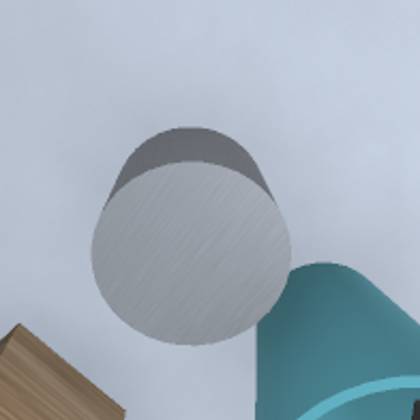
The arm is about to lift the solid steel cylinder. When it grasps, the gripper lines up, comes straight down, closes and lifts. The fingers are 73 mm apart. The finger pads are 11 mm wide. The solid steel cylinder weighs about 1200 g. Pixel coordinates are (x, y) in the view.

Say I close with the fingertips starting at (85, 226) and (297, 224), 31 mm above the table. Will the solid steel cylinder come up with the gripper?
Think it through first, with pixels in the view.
Way in: clear.
The fingers overlap it by 25 mm from their tips.
Width at the pads: 59 mm
Once gripped, the pads press on it head-on.
Weight: about 1200 g
Center of mass: (190, 226), 2 mm horizontally from the middle of where it's gripped
The pads can hold that.
Answer: Yes
